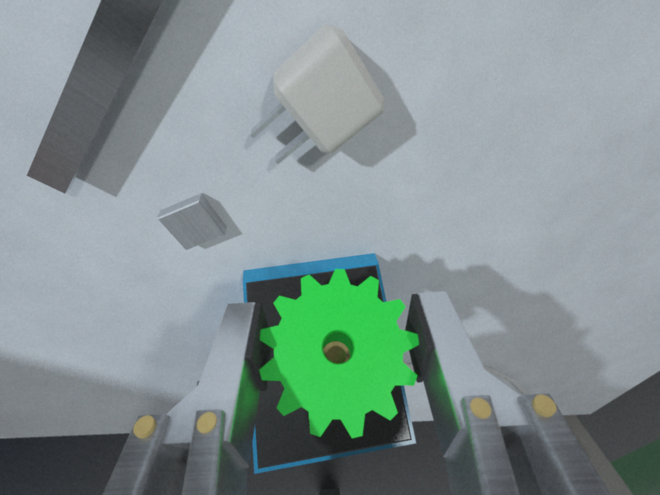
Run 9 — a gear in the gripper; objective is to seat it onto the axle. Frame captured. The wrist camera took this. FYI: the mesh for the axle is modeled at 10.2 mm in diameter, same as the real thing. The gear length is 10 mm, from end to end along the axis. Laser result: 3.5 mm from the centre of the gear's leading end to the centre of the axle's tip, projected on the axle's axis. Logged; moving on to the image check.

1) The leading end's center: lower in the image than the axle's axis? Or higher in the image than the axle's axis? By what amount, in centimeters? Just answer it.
Higher, 0.3 cm
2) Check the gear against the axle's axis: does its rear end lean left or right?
Left
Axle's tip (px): (336, 356)
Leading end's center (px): (338, 347)
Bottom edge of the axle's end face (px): (336, 367)
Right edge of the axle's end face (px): (346, 356)
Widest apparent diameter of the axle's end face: 21 px
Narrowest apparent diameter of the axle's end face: 20 px
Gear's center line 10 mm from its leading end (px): (338, 346)
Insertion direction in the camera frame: [-0.04, 0.33, 0.94]
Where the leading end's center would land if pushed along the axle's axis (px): (337, 347)
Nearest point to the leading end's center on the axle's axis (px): (336, 356)
